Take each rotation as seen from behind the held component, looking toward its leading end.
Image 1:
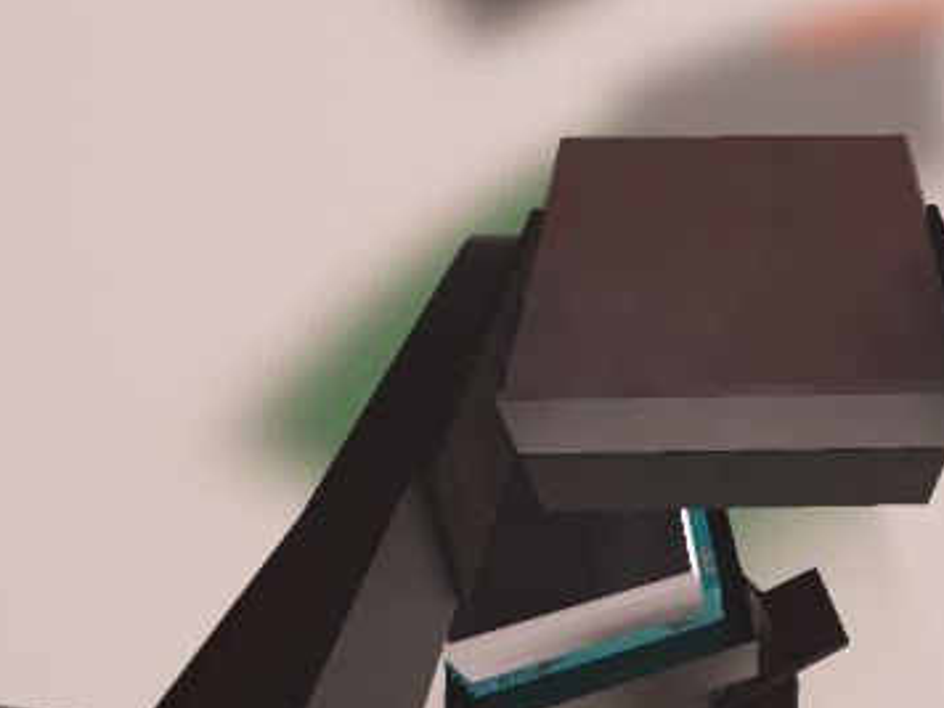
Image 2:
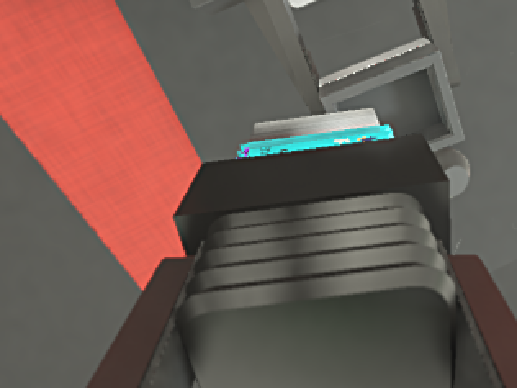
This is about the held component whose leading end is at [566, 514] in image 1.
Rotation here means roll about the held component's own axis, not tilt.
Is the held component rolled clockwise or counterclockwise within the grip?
Counterclockwise
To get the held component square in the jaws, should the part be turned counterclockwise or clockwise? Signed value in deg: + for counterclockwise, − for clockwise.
-8
